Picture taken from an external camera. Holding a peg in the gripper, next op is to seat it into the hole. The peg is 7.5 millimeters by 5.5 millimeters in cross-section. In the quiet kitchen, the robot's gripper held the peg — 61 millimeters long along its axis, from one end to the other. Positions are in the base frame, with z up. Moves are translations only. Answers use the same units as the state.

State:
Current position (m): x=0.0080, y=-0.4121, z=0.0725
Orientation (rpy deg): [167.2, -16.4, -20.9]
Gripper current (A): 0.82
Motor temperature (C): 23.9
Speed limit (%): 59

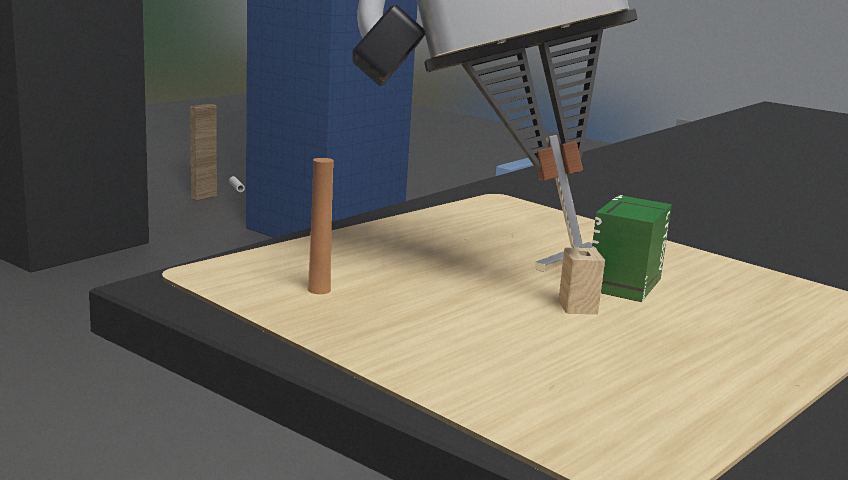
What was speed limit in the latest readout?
59%
